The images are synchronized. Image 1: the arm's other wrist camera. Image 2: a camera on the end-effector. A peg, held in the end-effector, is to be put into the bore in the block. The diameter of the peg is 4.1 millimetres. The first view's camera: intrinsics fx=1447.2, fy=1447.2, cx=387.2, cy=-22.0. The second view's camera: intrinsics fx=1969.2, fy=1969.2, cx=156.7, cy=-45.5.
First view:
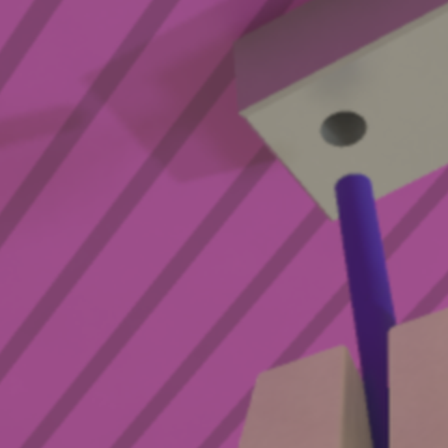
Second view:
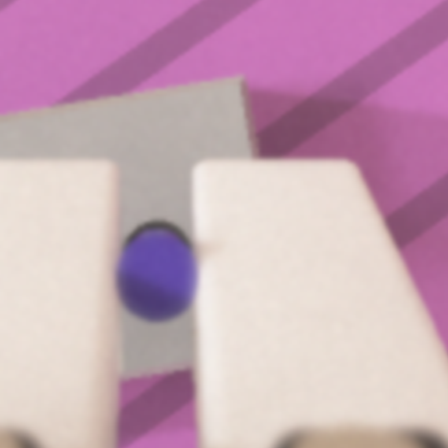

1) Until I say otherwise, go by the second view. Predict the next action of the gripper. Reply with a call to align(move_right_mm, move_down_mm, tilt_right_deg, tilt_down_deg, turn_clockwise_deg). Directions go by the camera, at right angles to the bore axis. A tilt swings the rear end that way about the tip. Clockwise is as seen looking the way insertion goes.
align(0.0, 0.0, 0, 0, 0)
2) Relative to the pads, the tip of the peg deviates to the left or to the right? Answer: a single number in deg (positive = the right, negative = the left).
0.0
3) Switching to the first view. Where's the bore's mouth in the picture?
(343, 129)
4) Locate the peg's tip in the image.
(353, 187)
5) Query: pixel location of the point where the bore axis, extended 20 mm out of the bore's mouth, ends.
(364, 256)
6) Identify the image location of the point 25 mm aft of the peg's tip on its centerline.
(382, 369)
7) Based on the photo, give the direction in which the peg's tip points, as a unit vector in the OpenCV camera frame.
[-0.13, -0.57, 0.81]
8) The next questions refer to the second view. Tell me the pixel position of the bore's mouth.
(157, 256)
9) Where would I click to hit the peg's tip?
(157, 259)
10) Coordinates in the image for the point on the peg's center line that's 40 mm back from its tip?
(157, 277)
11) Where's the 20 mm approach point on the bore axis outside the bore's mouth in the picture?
(157, 263)
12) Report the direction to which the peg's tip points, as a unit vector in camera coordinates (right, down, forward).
[0.00, 0.13, 0.99]
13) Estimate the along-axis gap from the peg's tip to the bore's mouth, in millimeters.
9.6 mm
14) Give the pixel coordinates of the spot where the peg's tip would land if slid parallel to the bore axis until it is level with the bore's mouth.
(157, 256)
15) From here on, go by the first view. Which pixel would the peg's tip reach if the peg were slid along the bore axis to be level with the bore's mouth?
(343, 129)
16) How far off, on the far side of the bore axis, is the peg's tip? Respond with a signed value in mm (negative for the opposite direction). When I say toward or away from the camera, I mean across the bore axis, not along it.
0.0
